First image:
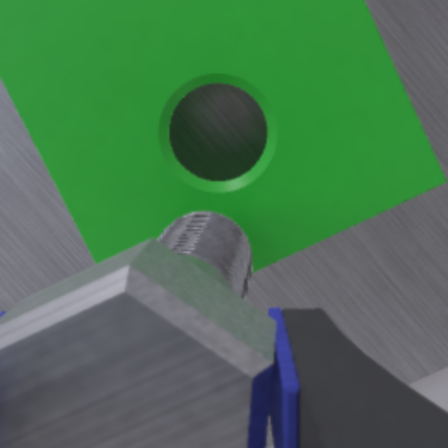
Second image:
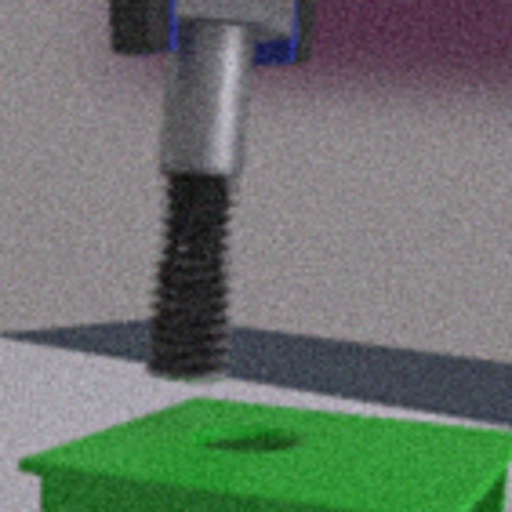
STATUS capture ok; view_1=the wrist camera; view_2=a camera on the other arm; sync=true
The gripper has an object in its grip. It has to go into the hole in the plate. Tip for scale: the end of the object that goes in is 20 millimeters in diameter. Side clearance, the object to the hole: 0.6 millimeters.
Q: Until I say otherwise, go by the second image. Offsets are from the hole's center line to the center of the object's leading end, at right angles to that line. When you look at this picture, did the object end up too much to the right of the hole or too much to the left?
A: left

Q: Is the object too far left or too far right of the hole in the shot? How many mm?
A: Left, 13.6 mm

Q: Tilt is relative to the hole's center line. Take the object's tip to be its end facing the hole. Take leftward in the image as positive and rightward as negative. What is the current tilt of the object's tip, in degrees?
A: 2.4°

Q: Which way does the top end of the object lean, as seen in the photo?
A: Right

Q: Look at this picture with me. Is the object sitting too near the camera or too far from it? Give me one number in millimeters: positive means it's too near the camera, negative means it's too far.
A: -20.7 mm
